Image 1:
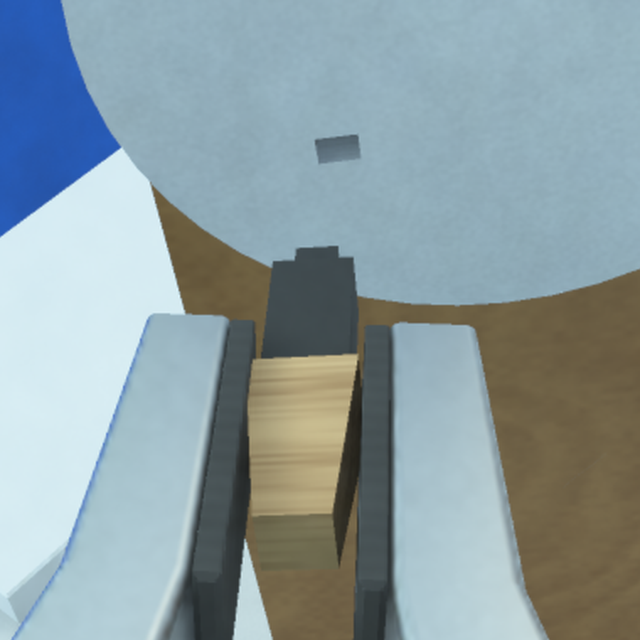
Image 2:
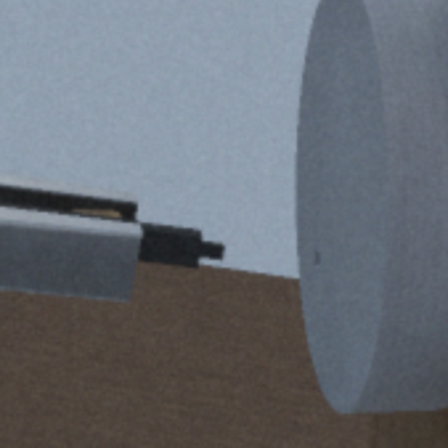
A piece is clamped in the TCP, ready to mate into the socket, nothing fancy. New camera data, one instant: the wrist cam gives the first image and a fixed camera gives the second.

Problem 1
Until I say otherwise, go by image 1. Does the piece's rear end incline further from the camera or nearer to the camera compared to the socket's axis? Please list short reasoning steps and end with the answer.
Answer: If it were straight, the piece would be seen about 40° from end-on
It's seen about 34° from end-on
Its rear end leans 40 - 34 = 6° nearer to the camera, so its leading end points further from the camera
So: Nearer

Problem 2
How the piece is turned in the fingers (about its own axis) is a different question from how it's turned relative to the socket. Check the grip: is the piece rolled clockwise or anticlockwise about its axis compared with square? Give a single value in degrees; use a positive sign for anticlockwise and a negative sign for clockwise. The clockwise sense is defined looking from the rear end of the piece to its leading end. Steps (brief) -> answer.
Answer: Across its leading end, its midline runs from [297, 259] to [339, 256]
Square in the fingers, that would run from [297, 257] to [339, 258]
So it's rolled about 6° anticlockwise
So: 6

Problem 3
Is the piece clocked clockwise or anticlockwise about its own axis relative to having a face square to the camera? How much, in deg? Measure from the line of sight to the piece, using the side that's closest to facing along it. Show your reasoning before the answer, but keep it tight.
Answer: Across its leading end, its midline runs from [297, 259] to [339, 256]
Square to the camera, that would run from [297, 256] to [339, 259]
So it's rolled about 9° anticlockwise
So: 9° anticlockwise

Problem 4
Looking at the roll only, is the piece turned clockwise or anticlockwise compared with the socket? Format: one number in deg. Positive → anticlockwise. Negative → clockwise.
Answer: -2

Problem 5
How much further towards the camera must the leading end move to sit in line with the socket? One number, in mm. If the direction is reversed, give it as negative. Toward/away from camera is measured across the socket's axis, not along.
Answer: -1.0
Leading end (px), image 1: [318, 257]
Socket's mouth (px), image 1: [338, 149]
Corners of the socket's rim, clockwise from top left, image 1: [314, 139], [358, 134], [361, 158], [318, 164]
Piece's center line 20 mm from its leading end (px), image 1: [307, 398]
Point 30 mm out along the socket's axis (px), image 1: [346, 363]
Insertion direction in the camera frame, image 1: [0.02, -0.70, 0.72]
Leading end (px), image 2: [223, 251]
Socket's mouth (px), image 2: [316, 259]
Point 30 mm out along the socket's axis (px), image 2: [157, 261]
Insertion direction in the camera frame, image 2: [0.98, 0.04, 0.22]
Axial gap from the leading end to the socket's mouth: 17.5 mm
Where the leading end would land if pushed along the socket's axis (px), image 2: [314, 250]
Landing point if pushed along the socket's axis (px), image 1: [315, 142]
